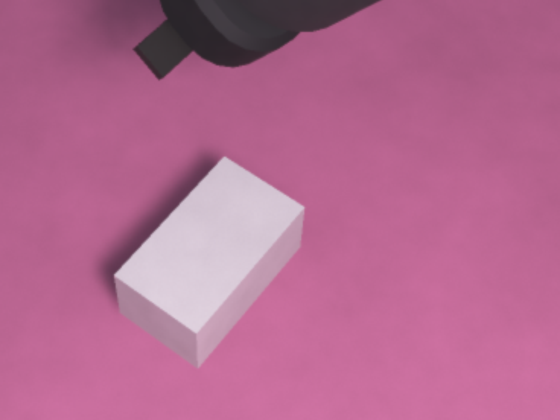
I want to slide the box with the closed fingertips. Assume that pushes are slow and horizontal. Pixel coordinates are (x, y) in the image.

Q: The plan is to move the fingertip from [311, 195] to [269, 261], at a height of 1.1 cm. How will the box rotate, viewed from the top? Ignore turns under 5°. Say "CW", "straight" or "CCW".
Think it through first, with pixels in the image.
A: In the image, it goes mostly down.
The center of mass is at [211, 260]. Projected to the push's height, it's at [211, 268].
The push's line passes right of the center of mass.
Pushing down, right of the center of mass, turns it clockwise.
Answer: CW
